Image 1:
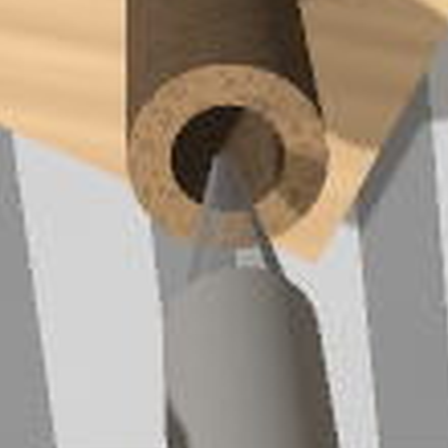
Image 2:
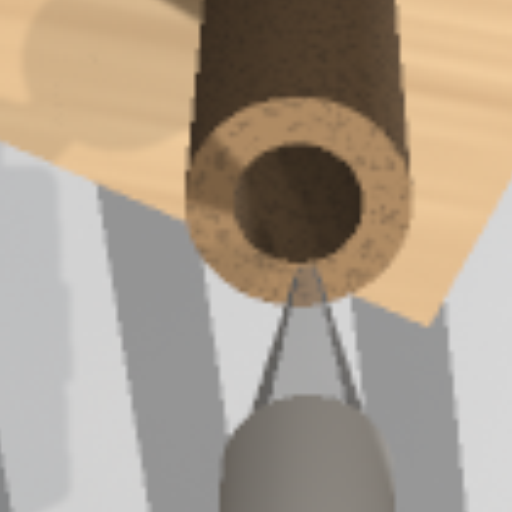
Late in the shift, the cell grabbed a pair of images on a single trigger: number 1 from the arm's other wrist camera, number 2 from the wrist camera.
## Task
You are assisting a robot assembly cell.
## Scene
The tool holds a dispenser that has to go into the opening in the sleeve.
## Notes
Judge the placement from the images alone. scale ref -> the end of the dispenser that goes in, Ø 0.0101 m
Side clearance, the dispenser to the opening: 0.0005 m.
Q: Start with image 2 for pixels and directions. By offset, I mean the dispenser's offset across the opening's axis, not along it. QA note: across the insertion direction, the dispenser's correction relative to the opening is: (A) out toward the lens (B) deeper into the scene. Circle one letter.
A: A
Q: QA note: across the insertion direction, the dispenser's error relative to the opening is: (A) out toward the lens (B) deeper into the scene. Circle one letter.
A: B
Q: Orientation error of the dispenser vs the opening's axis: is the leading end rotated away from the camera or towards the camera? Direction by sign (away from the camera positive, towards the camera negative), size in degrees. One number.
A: 0
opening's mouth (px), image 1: [227, 158]
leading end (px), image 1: [223, 163]
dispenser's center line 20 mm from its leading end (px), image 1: [233, 262]
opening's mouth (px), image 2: [298, 203]
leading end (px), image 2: [307, 275]
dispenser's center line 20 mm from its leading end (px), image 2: [307, 388]
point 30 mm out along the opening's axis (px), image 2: [297, 365]
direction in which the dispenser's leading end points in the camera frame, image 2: [0.00, -0.43, 0.90]
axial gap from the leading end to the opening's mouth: 7.9 mm
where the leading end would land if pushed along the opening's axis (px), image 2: [307, 236]
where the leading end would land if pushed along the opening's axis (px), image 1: [220, 129]
